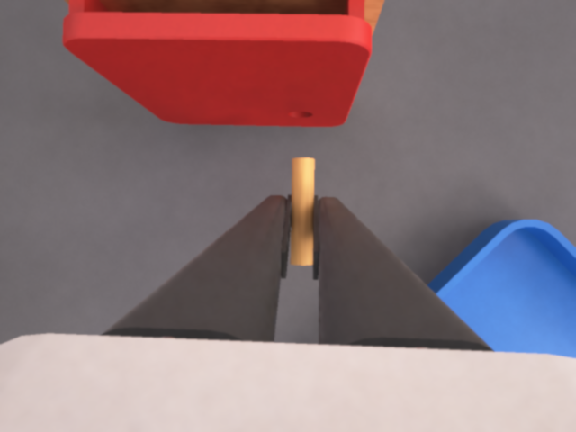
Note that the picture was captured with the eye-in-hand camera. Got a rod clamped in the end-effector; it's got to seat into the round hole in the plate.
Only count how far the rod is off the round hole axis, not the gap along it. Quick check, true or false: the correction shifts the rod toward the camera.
False
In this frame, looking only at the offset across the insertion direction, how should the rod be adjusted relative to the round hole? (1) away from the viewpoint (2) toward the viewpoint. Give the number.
1
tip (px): (303,159)
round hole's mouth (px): (300,114)
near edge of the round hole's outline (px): (300,111)
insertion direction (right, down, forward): [0.03, -1.00, 0.02]
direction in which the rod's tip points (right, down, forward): [0.02, -1.00, 0.00]
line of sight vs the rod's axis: 83°
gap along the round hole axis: 15.0 mm
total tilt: 1°
